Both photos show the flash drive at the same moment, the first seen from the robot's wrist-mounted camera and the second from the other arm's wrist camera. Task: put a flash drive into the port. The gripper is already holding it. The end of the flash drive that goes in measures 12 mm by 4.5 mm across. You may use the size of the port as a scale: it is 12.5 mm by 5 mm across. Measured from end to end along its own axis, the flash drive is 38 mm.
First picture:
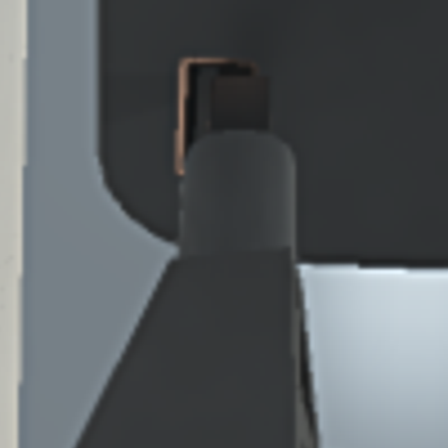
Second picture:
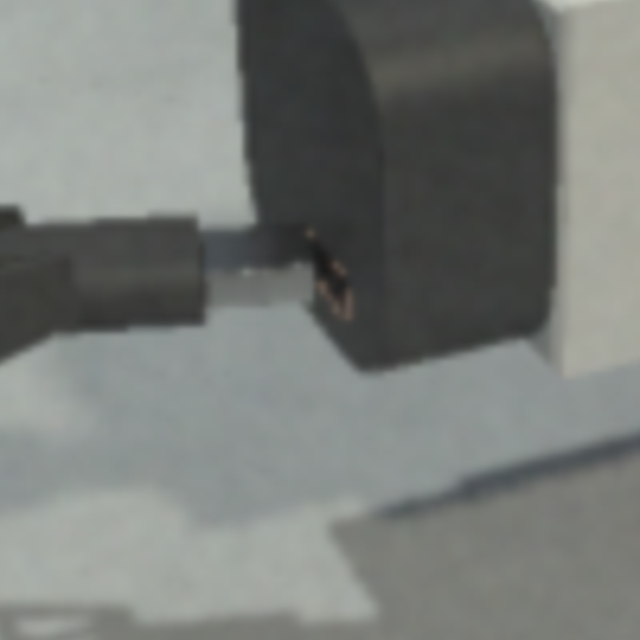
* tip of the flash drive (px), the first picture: (242, 143)
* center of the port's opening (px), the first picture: (216, 119)
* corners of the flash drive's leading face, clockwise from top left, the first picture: (211, 74), (272, 74), (272, 210), (213, 210)
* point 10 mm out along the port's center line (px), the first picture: (210, 222)
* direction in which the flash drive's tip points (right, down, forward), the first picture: [-0.04, -0.41, 0.91]
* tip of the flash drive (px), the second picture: (311, 261)
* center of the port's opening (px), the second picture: (325, 272)
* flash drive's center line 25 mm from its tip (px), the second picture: (84, 276)
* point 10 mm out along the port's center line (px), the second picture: (241, 291)
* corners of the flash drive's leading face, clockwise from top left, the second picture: (306, 220), (314, 266), (316, 303), (308, 257)
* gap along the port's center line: 2 mm
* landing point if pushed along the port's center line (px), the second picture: (326, 258)
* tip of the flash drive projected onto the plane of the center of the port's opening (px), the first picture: (243, 125)
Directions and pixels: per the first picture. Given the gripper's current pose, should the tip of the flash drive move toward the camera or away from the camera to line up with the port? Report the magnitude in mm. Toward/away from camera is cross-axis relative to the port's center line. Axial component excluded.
0 mm
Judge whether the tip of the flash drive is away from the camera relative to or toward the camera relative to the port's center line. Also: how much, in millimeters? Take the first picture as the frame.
0 mm
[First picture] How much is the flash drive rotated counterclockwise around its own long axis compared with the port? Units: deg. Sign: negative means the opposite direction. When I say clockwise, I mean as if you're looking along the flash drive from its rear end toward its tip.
3.4
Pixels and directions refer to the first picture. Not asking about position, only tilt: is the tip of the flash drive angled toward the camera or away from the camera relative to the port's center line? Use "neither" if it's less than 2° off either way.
away
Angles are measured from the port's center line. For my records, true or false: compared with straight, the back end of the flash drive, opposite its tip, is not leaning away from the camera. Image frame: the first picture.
True
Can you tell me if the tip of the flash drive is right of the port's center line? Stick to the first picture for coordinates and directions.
yes
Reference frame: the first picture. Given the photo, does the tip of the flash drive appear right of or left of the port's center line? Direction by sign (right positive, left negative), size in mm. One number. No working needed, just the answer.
2
